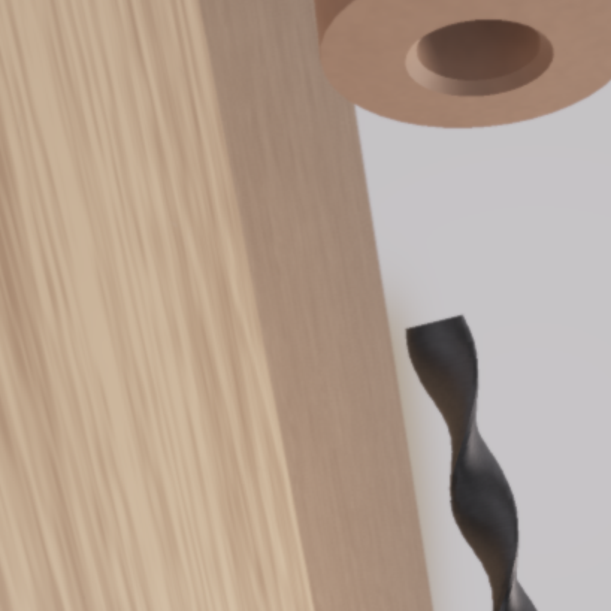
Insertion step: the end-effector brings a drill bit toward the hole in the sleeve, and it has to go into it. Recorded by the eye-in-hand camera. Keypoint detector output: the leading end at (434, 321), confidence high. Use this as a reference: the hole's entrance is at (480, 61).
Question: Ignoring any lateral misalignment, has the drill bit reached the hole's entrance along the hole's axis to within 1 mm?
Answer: No
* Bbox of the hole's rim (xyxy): [417, 26, 541, 91]
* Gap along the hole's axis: 11.2 mm
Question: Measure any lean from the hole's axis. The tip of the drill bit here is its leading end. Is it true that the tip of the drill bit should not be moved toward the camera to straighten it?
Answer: Yes
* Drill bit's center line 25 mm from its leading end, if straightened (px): (462, 586)
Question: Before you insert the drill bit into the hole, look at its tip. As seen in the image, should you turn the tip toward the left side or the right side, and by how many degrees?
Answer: The right side, 8.6 degrees
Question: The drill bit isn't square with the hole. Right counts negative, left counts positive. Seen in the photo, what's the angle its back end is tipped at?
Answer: -8.6°
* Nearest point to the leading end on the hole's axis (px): (499, 244)
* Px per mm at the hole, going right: 16.3
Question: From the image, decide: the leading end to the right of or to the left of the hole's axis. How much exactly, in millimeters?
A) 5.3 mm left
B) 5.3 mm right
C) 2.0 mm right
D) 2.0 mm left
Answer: A
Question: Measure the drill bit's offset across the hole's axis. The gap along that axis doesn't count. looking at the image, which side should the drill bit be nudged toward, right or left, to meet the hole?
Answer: right
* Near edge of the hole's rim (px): (480, 26)
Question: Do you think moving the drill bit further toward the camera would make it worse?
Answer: No
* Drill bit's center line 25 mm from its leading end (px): (499, 566)
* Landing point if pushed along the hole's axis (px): (422, 201)
